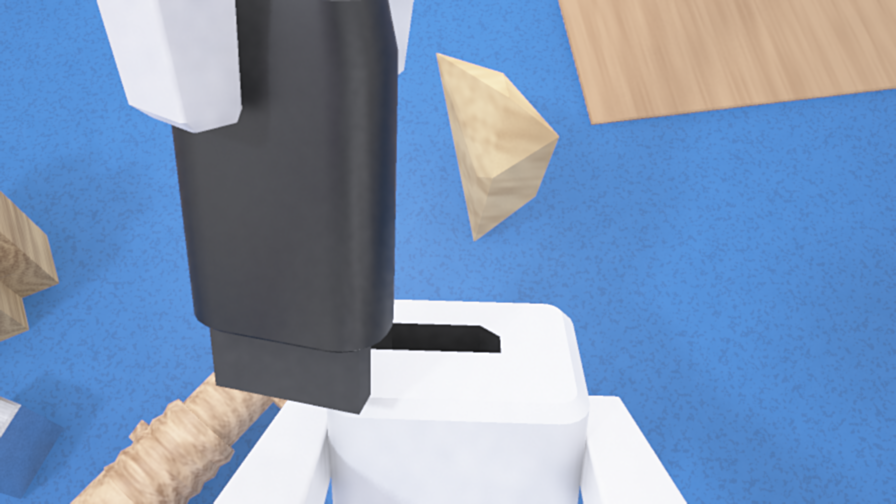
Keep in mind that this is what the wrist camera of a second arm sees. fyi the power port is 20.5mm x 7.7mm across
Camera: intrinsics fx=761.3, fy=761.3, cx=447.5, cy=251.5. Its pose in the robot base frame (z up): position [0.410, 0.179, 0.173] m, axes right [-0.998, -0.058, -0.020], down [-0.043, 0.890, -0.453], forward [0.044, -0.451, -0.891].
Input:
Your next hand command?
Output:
Roll the held connector 12.5° anticlockwise, as seen from its back end. Move the held connector 20 mm to the right and 14 mm away from the viewer. Then push it straight in.

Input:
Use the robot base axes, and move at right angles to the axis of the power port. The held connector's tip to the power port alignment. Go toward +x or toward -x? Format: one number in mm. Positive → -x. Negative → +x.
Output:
17

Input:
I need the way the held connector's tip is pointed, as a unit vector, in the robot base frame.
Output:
[0.03, 0.59, -0.81]

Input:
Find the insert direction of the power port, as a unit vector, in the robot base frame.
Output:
[0.00, 0.58, -0.81]

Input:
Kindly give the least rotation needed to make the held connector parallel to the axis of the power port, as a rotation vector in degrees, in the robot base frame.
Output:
[-1, 1, 1]

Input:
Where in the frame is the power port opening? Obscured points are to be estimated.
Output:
[434, 337]

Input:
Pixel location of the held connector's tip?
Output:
[298, 384]

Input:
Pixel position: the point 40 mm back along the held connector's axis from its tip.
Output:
[283, 92]

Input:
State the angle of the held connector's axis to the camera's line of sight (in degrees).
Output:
53.4°

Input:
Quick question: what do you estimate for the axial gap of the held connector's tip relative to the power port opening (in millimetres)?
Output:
3 mm

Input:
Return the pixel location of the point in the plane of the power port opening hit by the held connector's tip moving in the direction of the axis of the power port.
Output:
[299, 401]

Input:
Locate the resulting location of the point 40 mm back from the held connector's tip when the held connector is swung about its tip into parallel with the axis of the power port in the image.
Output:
[271, 92]
